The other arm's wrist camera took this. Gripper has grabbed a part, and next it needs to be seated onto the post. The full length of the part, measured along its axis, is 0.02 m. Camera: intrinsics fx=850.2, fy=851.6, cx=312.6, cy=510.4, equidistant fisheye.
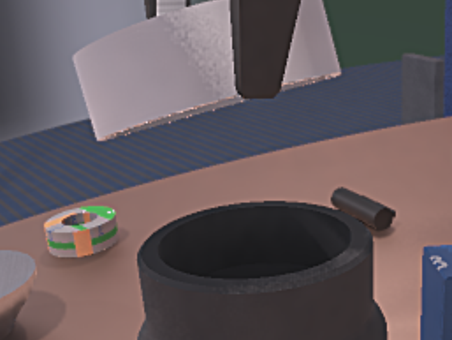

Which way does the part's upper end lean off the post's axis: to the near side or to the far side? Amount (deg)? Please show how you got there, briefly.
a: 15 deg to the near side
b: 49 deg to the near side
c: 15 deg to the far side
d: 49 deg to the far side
If it were straight, the part would be seen about 77° from end-on
It's seen about 92° from end-on
Its upper end leans 92 - 77 = 15° to the far side, so its leading end points to the near side
Answer: c

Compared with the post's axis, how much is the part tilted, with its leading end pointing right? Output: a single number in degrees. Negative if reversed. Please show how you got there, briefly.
Leading end at (218, 105)
10 mm back along its center line: (206, 63)
If it were straight, that would be at (215, 62)
The difference has a component of 8.5 px left
At about 4.6 px/mm, that's 8.5 / 4.6 = 1.8 mm
Its upper end leans asin(1.8 / 10) = 10° that way, so its leading end points right
Answer: 10

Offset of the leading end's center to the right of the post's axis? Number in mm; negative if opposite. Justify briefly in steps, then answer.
Leading end at (218, 105), post at (254, 238)
Gap along the axis ≈ 26.7 mm
Pushed straight on, it lands at (228, 215)
Its miss has a component of 24.1 px left
Scale that way ≈ 4.46 px/mm
Offset = 24.1 / 4.46 = 5.4 mm
Answer: -5.4

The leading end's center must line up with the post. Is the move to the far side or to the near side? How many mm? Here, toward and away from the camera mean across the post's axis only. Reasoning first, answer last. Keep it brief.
Leading end at (218, 105), post at (254, 238)
Gap along the axis ≈ 26.7 mm
Pushed straight on, it lands at (228, 215)
Its miss has a component of 25.8 px to the far side
Scale that way ≈ 1.56 px/mm
Offset = 25.8 / 1.56 = 16.5 mm
Answer: near side, 16.5 mm
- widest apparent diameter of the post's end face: 227 px
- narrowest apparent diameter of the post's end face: 84 px
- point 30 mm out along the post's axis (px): (244, 104)
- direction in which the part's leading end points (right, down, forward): [0.24, 0.86, 0.45]
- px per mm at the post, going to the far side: 1.7
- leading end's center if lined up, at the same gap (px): (245, 120)
